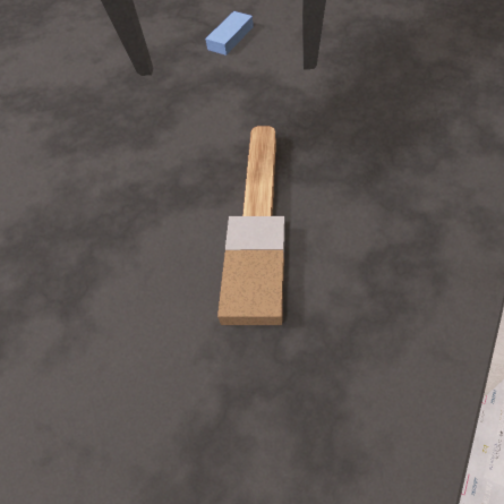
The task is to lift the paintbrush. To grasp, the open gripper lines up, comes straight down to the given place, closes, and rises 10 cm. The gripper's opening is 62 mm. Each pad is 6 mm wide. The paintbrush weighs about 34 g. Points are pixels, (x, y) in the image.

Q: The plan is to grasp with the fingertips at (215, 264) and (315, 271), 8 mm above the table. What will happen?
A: It's held firmly, and lifts cleanly.
